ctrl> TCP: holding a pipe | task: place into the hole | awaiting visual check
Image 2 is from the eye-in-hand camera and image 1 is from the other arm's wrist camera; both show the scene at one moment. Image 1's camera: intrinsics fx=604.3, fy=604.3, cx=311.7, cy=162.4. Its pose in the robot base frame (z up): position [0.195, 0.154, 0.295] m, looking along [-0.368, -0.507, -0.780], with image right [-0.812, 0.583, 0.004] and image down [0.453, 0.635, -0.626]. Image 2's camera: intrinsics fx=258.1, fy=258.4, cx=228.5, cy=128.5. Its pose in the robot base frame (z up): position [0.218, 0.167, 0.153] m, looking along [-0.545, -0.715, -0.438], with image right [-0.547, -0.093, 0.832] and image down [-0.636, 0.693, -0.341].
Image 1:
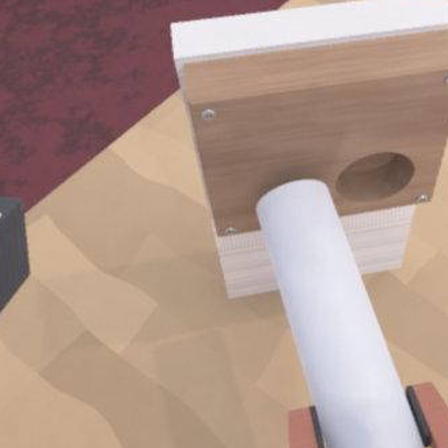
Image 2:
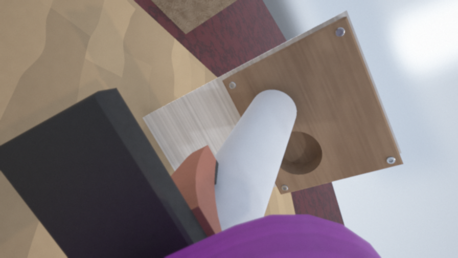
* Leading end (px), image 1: [292, 200]
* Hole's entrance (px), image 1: [375, 178]
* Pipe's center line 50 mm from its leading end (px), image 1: [334, 327]
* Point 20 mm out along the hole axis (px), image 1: [389, 222]
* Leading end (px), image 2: [273, 111]
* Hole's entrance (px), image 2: [296, 153]
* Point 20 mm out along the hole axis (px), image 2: [293, 169]
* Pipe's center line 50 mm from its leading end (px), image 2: [249, 159]
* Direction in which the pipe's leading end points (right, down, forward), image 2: [0.36, -0.50, 0.79]
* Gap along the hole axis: 0.003 m
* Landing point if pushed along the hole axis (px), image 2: [274, 109]
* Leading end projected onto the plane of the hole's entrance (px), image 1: [290, 193]
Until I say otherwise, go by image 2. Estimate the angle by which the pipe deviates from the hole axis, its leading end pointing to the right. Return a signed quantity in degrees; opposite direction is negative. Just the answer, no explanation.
1
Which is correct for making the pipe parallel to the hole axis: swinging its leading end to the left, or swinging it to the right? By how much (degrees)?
Left, 1°
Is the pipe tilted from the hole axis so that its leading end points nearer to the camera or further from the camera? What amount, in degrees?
Nearer, 9°
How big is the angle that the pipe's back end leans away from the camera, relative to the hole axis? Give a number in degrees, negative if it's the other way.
9
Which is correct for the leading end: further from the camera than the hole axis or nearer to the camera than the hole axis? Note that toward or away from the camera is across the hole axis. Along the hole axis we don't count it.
Nearer
